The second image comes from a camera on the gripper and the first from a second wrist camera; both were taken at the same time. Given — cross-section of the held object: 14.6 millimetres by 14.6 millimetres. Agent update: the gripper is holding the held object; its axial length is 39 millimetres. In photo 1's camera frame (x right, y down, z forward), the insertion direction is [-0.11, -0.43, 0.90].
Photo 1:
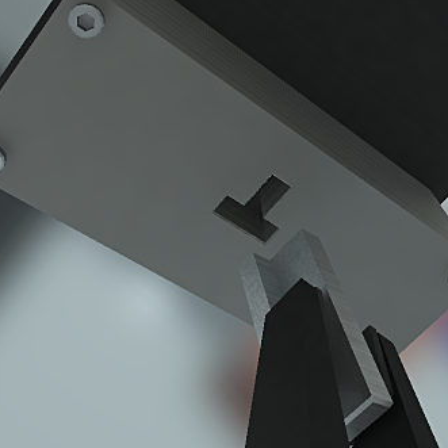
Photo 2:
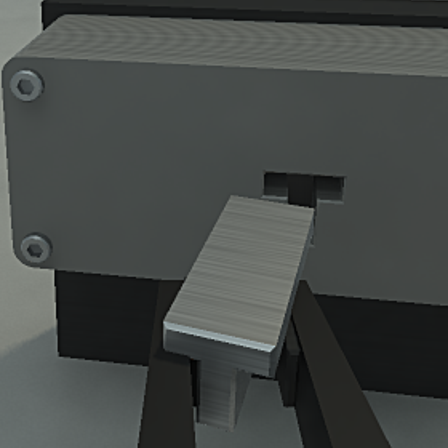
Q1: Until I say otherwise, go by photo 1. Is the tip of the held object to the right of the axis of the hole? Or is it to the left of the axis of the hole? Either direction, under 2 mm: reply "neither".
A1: Right
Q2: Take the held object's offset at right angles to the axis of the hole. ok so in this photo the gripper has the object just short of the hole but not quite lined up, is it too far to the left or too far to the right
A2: too far to the right
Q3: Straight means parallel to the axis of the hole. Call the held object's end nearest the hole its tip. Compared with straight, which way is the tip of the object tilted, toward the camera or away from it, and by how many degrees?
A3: Toward the camera, 9°
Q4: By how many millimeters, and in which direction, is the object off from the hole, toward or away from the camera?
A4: 5.1 mm away from the camera
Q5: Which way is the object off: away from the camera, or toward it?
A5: away
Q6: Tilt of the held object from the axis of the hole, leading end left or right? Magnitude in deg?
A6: Left, 6 degrees
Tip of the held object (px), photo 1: (286, 254)
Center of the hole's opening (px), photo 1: (260, 205)
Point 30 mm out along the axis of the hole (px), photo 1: (277, 296)
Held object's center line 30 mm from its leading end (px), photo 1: (332, 379)
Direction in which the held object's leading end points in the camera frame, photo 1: [-0.23, -0.53, 0.82]
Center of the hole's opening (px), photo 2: (301, 210)
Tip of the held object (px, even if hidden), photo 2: (270, 237)
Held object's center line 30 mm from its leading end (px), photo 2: (231, 341)
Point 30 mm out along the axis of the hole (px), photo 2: (309, 306)
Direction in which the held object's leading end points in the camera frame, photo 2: [0.33, -0.27, 0.90]
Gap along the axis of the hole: 12.3 mm
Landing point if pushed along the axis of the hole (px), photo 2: (270, 204)
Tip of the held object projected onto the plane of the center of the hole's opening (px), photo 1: (278, 220)
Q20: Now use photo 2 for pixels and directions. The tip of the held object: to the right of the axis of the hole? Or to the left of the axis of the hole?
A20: Left
